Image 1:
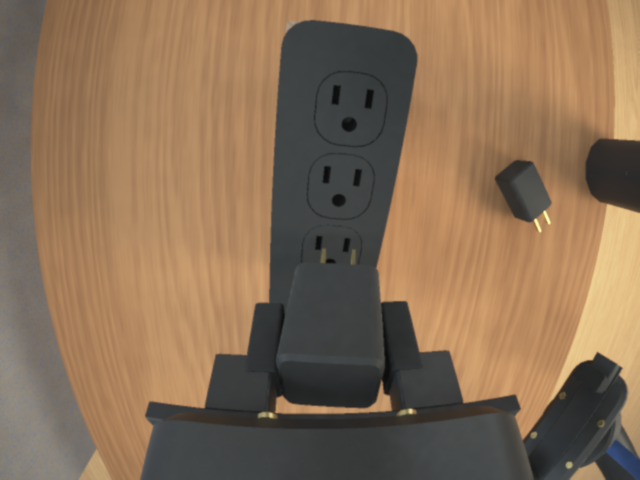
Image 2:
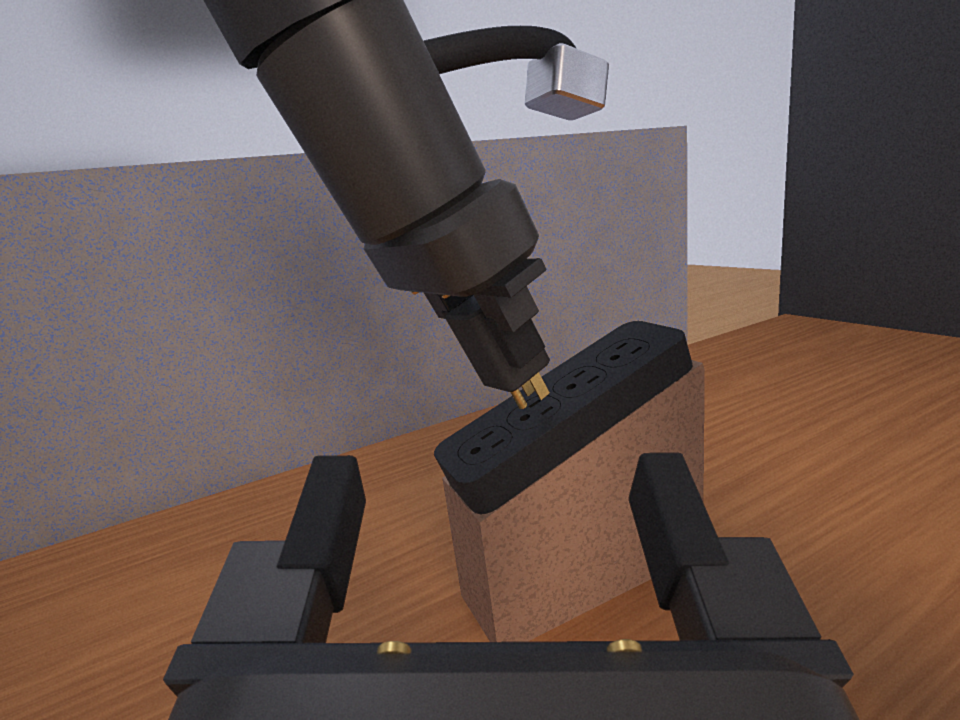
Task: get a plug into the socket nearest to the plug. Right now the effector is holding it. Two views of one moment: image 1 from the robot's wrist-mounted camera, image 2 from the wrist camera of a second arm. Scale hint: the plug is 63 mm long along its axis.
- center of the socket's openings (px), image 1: (331, 253)
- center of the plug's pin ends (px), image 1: (338, 263)
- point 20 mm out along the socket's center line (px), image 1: (333, 280)
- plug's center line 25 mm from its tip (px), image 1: (335, 303)
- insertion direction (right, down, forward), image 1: [-0.01, -0.52, 0.85]
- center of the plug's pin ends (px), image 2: (531, 400)
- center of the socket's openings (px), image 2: (533, 411)
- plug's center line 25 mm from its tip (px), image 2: (510, 362)
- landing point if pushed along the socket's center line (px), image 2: (536, 412)
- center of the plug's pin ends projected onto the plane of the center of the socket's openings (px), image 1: (337, 253)
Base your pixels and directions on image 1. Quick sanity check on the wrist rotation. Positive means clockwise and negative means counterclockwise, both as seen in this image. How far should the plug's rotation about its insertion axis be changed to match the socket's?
6°
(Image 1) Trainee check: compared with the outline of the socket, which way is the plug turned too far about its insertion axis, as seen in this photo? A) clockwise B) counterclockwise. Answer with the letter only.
B
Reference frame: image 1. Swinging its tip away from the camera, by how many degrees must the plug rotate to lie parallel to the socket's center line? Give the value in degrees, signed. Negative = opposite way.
+2
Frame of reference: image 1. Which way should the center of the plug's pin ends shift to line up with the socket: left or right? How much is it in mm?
left, 3 mm
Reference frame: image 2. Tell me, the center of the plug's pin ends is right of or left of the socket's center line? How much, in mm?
right, 1 mm
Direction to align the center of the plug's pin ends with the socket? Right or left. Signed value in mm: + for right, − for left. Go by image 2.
-1
